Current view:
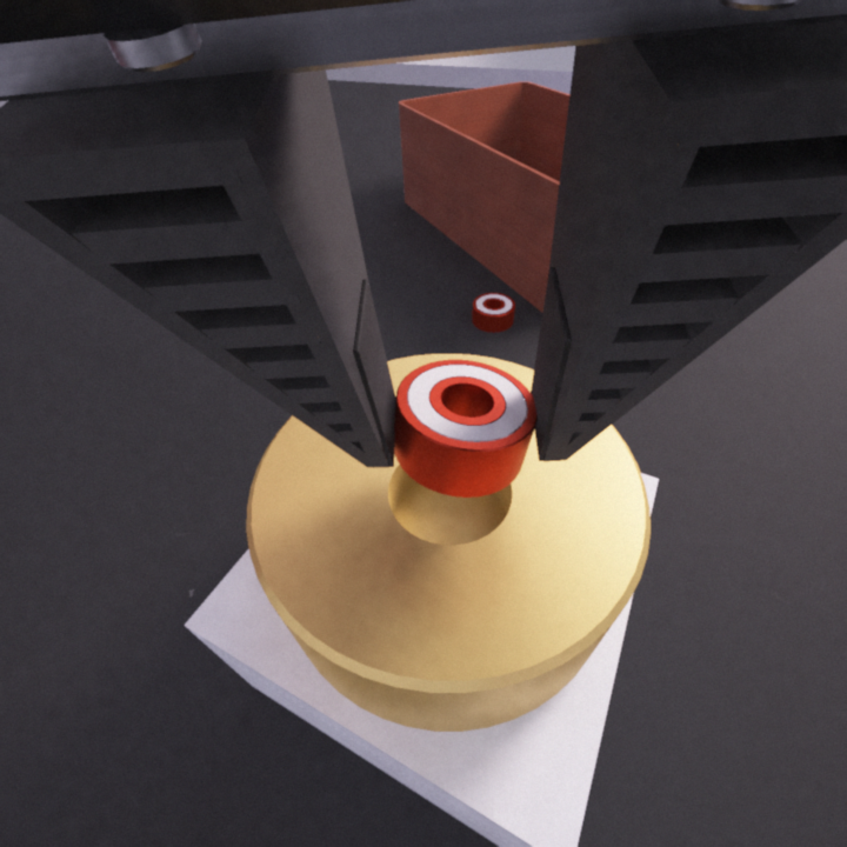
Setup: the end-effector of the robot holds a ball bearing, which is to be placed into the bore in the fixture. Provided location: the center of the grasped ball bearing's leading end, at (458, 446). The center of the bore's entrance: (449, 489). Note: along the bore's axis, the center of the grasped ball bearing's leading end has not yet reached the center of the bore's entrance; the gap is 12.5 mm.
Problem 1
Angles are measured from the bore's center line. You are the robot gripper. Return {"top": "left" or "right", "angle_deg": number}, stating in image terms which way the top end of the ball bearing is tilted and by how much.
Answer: {"top": "right", "angle_deg": 7}
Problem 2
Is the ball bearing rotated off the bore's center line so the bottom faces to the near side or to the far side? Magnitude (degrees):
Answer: near side, 5°
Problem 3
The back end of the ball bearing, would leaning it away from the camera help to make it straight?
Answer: No
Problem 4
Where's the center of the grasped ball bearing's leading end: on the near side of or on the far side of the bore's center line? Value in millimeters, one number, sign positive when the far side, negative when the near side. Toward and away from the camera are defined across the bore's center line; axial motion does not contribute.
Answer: 1
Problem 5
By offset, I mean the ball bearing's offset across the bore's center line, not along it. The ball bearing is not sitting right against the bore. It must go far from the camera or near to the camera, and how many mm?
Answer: Near to the camera, by 1 mm.
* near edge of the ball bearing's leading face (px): (459, 497)
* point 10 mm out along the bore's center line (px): (450, 459)
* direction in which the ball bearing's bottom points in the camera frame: [-0.10, 0.73, 0.67]
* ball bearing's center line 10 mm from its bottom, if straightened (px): (459, 409)
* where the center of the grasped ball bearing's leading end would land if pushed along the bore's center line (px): (457, 483)
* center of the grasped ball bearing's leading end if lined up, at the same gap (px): (450, 451)
